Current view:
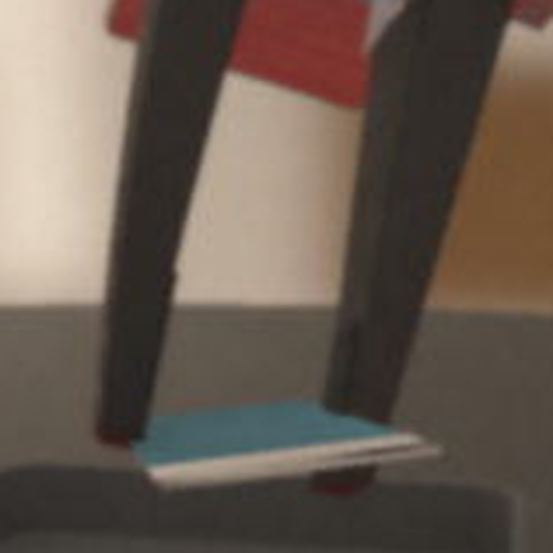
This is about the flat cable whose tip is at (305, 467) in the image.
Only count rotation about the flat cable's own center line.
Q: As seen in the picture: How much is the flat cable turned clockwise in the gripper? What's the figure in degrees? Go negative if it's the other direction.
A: -20

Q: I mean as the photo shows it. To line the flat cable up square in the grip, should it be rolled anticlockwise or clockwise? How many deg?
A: 20 degrees clockwise

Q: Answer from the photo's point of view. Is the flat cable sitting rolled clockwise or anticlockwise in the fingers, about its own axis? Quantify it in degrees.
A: 20 degrees anticlockwise
